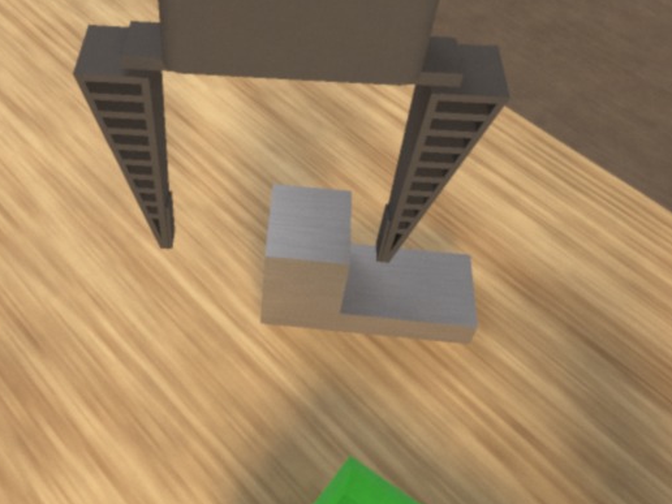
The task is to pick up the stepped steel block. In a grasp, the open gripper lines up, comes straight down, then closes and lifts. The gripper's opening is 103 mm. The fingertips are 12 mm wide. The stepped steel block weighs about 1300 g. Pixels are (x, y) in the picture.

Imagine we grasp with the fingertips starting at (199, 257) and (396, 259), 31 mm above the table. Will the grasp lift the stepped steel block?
Yes
